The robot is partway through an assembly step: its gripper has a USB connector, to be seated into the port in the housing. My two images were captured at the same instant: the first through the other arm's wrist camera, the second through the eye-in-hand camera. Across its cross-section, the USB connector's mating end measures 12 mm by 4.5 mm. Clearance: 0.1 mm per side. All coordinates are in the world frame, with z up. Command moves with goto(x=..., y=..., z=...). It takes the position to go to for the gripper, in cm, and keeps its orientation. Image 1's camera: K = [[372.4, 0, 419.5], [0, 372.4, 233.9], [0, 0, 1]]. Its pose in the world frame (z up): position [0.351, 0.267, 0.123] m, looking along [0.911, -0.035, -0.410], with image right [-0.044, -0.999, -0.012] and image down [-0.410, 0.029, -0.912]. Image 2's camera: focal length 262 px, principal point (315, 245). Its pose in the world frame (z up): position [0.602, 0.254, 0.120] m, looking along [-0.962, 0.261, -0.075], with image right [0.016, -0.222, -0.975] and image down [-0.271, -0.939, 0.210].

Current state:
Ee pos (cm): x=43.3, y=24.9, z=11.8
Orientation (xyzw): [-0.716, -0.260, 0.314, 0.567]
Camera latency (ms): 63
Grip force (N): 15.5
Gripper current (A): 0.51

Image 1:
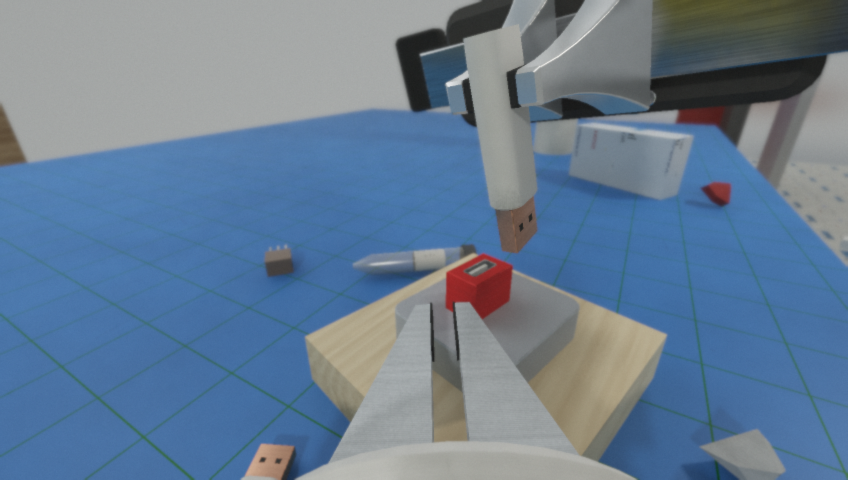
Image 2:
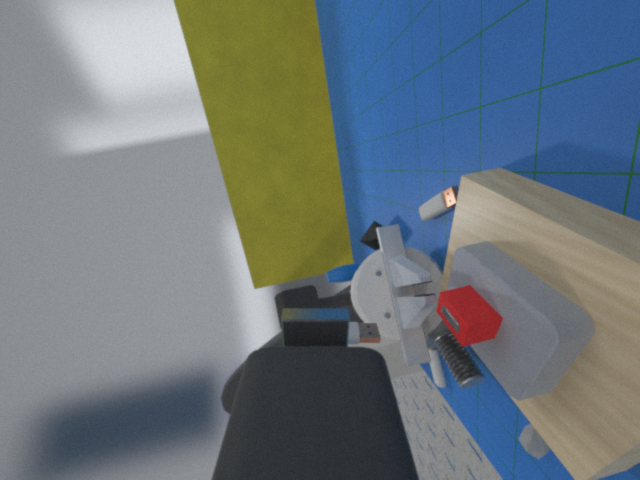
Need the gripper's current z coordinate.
11.8
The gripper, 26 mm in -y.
goto(x=43.3, y=22.3, z=11.8)
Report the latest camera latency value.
63 ms
